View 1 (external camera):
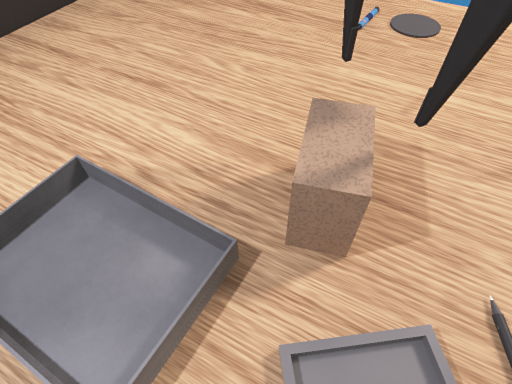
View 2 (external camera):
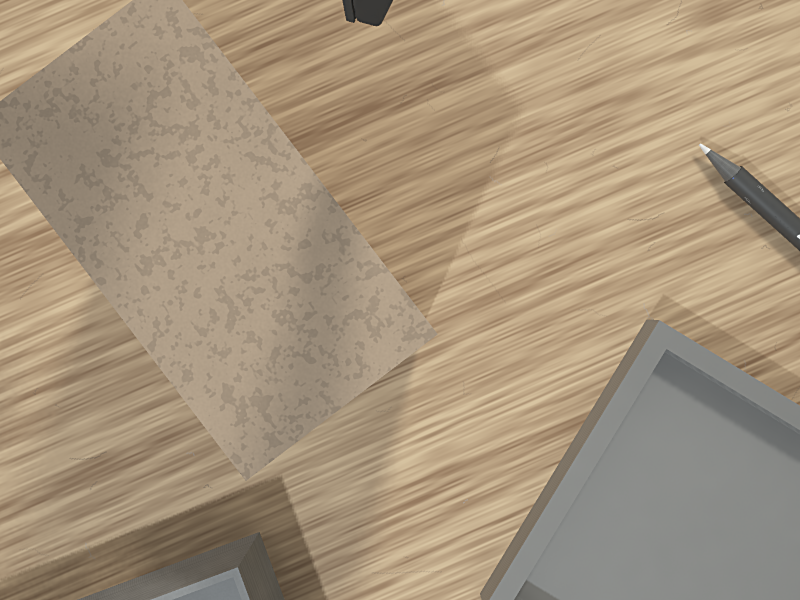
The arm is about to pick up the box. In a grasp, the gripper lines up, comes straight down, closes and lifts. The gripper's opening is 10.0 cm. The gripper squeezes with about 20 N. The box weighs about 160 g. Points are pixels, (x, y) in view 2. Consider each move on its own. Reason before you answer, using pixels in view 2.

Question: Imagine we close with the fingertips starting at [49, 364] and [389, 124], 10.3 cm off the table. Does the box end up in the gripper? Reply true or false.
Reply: Way in: clear.
Between the pads: nothing. They close 0.7 cm short of it.
Answer: false

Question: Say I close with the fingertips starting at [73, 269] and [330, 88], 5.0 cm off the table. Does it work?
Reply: Way in: clear.
The fingers overlap it by 4.6 cm from their tips.
Width at the pads: 6.0 cm
Once gripped, the pads press on it head-on.
Weight: about 160 g
Center of mass: [247, 244], 2.5 cm horizontally from the middle of where it's gripped
The pads can hold that.
Answer: Yes.
